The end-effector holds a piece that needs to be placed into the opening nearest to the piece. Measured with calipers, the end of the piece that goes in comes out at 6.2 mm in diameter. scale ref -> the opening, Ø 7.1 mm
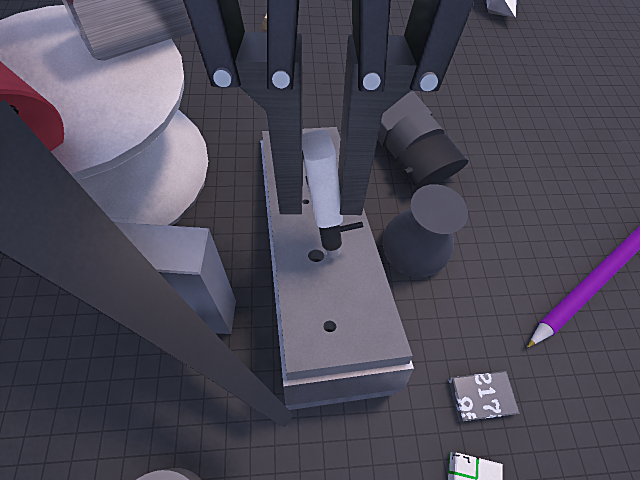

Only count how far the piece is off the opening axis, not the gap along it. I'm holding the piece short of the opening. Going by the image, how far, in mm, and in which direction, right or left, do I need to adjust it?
7 mm, left

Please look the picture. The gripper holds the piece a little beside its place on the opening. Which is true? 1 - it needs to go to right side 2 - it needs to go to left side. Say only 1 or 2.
2

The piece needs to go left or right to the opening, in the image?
Left

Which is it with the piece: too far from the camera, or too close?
Too close to the camera, 2 mm.

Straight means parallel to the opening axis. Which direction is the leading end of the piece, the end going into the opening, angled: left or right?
right

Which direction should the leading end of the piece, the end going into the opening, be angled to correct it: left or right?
left
